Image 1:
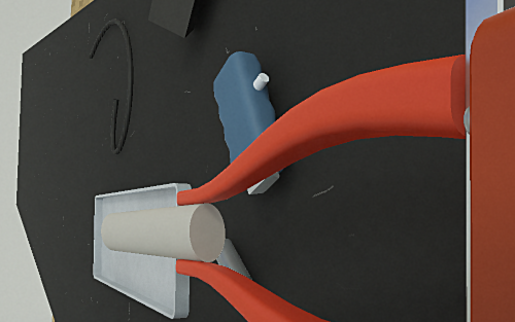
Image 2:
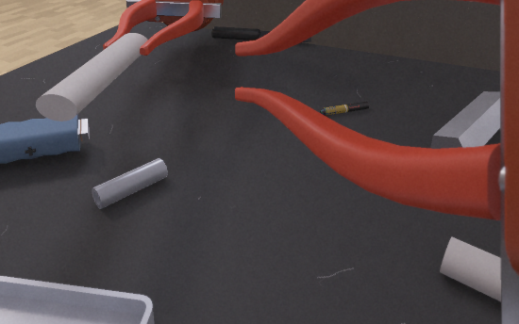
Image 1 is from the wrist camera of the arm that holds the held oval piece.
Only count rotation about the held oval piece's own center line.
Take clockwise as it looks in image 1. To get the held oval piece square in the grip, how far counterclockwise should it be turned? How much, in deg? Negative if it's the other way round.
-4

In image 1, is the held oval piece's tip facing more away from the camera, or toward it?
away

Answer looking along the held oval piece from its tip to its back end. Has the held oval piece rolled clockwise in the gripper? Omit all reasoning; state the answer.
yes
